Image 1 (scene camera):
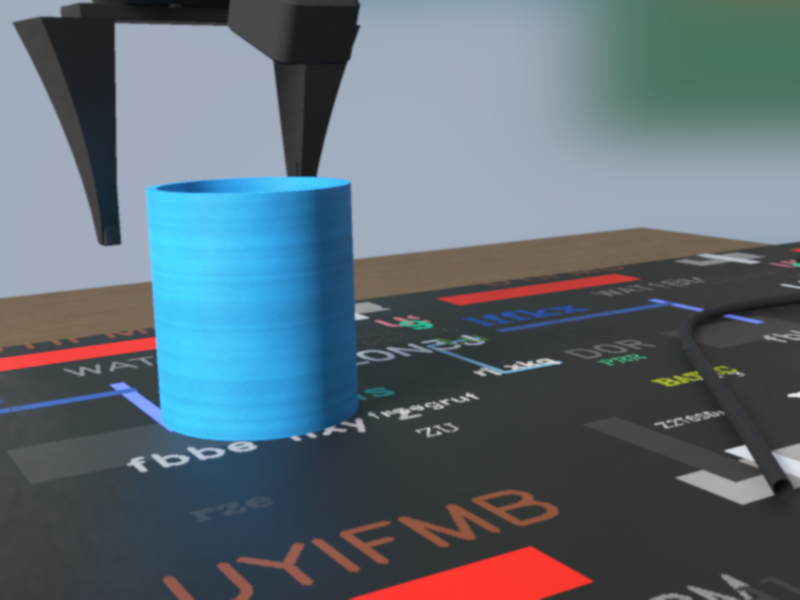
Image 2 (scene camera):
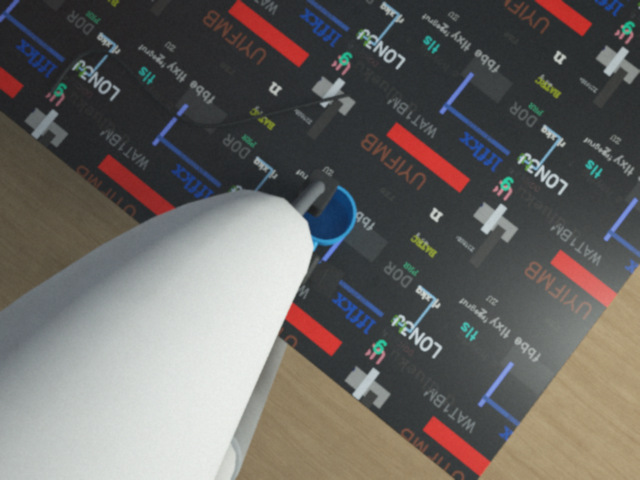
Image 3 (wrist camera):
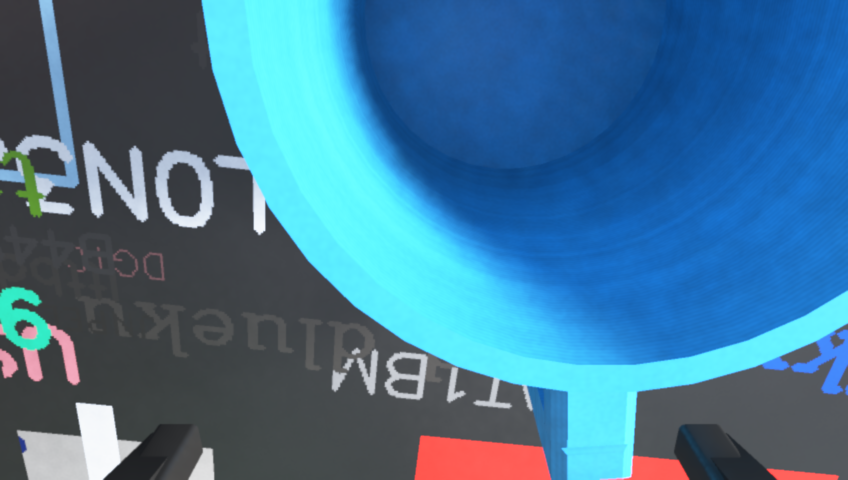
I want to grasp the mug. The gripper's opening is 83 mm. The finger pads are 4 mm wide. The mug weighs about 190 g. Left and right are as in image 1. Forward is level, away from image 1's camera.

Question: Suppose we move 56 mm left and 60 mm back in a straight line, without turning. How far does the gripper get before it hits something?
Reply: About 59 mm
